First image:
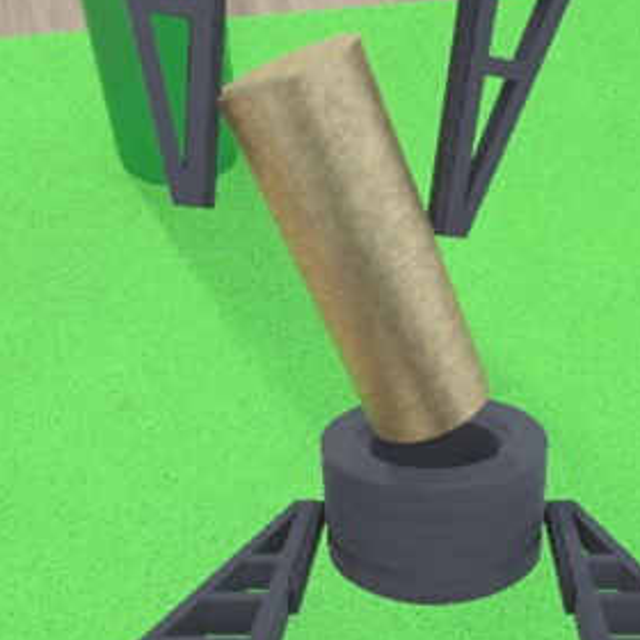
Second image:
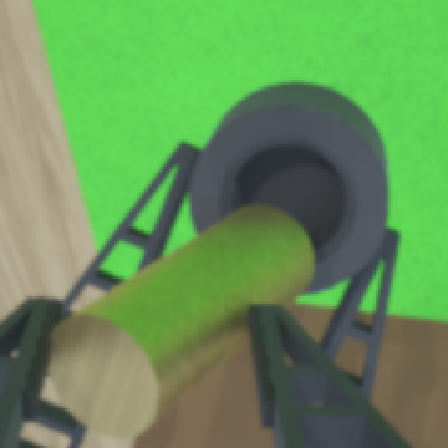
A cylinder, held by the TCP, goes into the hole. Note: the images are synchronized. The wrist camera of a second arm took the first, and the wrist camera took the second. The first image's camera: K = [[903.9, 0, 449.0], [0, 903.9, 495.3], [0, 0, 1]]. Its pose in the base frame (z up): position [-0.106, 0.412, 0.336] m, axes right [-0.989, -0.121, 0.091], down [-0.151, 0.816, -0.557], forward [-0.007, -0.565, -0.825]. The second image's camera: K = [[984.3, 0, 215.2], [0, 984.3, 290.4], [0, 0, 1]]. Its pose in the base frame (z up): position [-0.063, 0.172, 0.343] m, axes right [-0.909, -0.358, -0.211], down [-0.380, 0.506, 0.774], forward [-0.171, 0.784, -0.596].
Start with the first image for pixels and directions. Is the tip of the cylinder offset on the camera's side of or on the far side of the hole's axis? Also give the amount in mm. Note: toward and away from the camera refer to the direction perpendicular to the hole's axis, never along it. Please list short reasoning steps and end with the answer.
The first image: tip at (430, 403), hole at (434, 434)
The second image: tip at (265, 255), hole at (287, 205)
Let g be the gap along the axis, d the offset away from the first image's camera, and s the offset to the right in the first image
s ≈ -0.6 mm
In the first image it looks 5.1 mm out along the axis: 0.91 g + 0.41 d = 5.1
In the second image it looks 10.5 mm out along the axis: 0.33 g - 0.93 d + 0.13 s = 10.5
Solving: g = 9.3 mm, d = -8.1 mm
Final answer: 8.1 mm to the camera's side
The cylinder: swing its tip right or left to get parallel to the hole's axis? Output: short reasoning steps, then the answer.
Tip at (430, 403)
50 mm back along its center line: (301, 100)
If it were straight, that would be at (427, 68)
The difference has a component of 123.6 px left
At about 7.35 px/mm, that's 123.6 / 7.35 = 16.8 mm
Its back end leans asin(16.8 / 50) = 20° that way, so its tip points right
Final answer: Left
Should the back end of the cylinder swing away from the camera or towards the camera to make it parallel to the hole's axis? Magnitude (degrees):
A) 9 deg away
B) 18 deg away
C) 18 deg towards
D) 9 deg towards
A
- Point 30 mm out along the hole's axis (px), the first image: (432, 264)
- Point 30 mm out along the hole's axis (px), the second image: (273, 261)
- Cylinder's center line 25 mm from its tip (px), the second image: (200, 303)
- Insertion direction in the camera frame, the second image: [0.15, -0.40, 0.90]
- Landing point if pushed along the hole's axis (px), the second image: (270, 238)
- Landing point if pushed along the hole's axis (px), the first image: (431, 453)
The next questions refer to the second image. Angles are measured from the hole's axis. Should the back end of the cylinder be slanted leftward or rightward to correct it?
It should be slanted rightward.
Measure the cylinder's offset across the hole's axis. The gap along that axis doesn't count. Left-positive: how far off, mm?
1.6 mm
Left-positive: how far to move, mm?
-1.6 mm
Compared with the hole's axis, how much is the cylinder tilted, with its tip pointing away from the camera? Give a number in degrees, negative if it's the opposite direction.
-6
